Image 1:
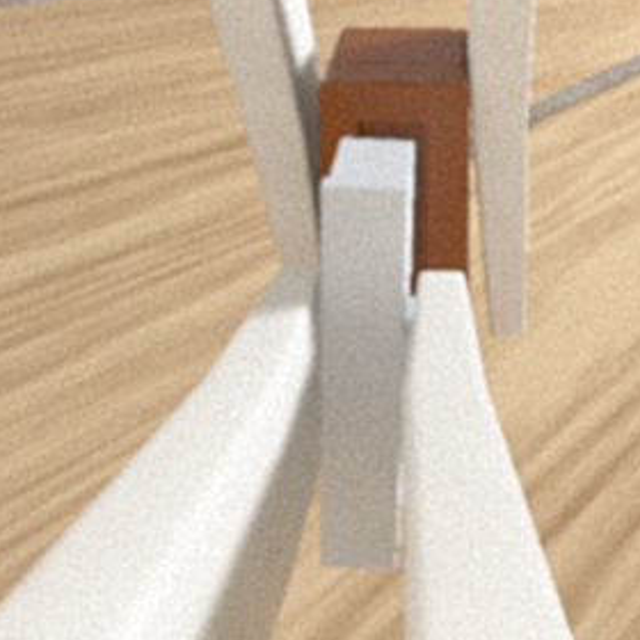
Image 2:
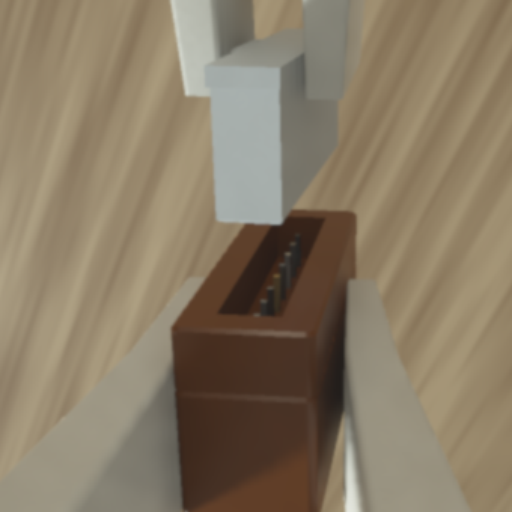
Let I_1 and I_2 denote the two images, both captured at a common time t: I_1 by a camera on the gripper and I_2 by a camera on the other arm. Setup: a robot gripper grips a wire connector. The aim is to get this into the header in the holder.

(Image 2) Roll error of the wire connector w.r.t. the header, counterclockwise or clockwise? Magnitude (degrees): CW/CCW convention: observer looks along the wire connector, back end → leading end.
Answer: Clockwise, 2 degrees
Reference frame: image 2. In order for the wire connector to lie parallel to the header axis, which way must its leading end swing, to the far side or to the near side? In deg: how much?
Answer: 0 degrees
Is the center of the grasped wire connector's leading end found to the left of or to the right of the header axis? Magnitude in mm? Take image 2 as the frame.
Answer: Right, 1.0 mm
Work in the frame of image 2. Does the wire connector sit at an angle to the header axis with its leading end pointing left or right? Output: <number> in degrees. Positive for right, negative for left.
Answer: 0
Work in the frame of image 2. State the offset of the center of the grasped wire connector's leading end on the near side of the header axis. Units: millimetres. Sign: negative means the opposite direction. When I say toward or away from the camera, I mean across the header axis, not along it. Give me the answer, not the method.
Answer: 1.9
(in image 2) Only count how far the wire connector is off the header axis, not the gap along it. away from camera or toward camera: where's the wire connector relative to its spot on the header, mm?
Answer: toward camera, 1.9 mm
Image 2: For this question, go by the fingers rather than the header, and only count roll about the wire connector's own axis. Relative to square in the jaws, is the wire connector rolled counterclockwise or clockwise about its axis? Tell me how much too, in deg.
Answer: Clockwise, 2 degrees
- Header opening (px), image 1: (395,288)
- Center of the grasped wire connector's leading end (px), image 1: (374,315)
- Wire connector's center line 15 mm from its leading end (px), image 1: (361,386)
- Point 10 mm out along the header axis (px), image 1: (388,328)
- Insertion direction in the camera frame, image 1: [-0.01, -0.38, 0.92]
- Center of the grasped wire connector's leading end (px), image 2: (286,179)
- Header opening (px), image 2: (279,258)
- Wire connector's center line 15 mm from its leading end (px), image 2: (283,48)
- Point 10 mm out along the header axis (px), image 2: (277,179)
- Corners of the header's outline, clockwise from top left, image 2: (277,215), (326,217), (282,317), (216,314)
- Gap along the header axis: 10.5 mm
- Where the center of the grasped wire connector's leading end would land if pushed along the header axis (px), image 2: (287,263)
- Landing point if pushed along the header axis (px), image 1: (382,273)
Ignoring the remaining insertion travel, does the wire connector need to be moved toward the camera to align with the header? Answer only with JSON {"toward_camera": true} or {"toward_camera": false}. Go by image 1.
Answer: {"toward_camera": false}
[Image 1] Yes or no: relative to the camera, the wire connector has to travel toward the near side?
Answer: No
